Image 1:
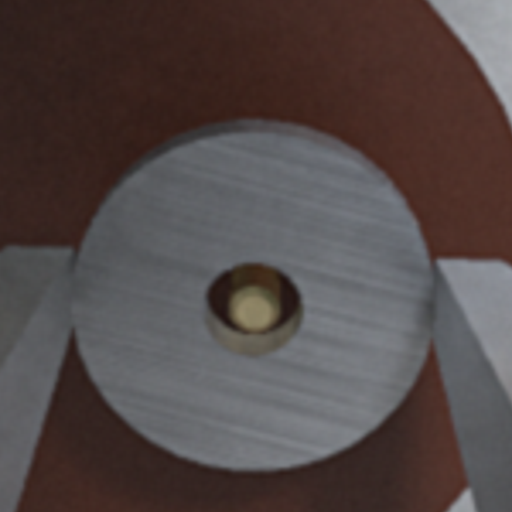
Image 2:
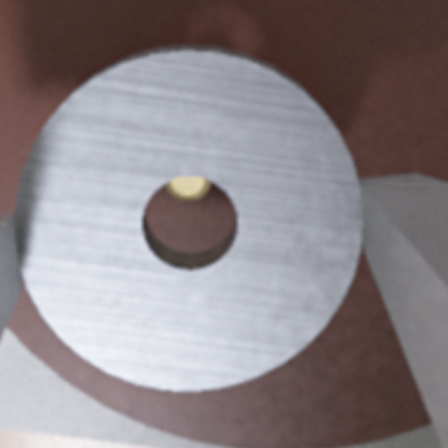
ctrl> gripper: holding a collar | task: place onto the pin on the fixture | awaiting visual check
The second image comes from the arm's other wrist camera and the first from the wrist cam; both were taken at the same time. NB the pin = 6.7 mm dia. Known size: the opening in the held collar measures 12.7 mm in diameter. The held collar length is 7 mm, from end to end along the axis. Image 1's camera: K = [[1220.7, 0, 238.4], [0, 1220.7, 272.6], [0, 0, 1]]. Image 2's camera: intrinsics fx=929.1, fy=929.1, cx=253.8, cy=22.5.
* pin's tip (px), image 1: (254, 312)
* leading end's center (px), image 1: (253, 290)
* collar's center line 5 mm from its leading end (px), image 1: (253, 304)
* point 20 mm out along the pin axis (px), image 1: (252, 378)
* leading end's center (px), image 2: (191, 208)
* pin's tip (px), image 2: (187, 179)
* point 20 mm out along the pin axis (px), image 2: (182, 223)
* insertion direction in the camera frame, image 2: [-0.04, -0.09, 0.99]
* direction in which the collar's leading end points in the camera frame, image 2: [-0.05, -0.10, 0.99]
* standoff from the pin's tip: 1.5 mm
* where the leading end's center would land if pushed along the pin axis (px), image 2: (191, 205)
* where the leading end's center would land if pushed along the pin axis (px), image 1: (253, 286)
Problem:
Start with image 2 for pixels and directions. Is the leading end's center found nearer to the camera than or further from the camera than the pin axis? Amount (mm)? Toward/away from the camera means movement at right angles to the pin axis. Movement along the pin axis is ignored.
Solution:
further, 3.6 mm
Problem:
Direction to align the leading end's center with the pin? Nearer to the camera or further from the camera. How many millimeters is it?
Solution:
nearer, 3.6 mm
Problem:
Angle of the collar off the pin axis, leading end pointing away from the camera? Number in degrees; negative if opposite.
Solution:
0
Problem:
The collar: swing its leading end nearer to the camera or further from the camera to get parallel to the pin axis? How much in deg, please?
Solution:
0°
